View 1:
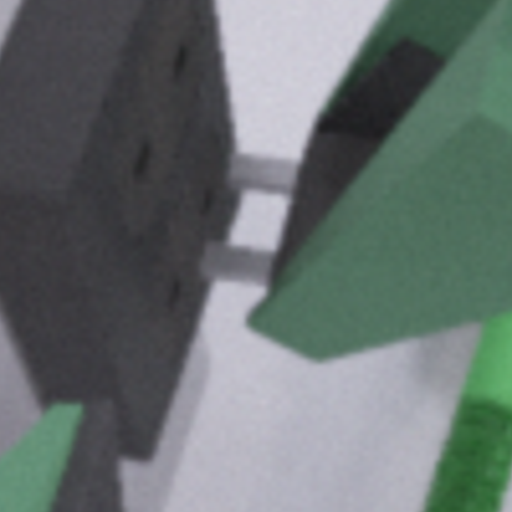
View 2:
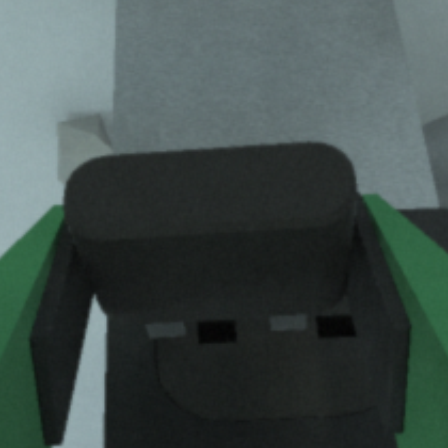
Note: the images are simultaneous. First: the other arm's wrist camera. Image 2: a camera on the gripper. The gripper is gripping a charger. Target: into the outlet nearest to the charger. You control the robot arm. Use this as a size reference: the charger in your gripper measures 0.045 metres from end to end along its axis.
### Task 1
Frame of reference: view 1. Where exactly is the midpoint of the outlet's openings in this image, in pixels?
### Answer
[190, 249]
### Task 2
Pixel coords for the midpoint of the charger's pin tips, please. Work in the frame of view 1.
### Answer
[216, 214]
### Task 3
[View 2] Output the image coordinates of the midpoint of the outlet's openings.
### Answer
[276, 329]
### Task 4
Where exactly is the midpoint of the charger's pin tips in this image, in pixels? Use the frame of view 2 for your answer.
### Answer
[227, 324]
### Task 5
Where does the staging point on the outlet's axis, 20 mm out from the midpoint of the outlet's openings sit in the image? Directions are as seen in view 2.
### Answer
[280, 269]
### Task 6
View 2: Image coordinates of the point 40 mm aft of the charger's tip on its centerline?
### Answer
[210, 203]
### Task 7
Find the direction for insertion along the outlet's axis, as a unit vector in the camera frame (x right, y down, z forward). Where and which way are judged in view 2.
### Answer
[0.02, 0.57, 0.82]
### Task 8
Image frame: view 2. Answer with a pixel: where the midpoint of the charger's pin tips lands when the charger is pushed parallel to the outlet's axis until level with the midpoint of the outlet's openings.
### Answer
[227, 332]
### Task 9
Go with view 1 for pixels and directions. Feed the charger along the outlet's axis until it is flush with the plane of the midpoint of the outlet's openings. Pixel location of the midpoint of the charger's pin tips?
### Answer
[203, 211]
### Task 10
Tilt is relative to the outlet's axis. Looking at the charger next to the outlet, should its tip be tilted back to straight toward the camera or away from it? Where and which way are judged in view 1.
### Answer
Its tip should be tilted back toward the camera.
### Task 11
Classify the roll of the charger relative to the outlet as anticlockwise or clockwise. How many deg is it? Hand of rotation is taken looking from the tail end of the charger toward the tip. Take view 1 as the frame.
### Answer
clockwise, 1°
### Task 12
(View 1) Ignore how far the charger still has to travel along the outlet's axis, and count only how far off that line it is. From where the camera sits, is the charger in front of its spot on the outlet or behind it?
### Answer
behind
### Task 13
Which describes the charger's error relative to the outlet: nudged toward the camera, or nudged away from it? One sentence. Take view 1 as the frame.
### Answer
It's nudged away from the camera.
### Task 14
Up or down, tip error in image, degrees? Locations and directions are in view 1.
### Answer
Down 5°
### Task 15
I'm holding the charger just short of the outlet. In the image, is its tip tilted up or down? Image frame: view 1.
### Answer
Down
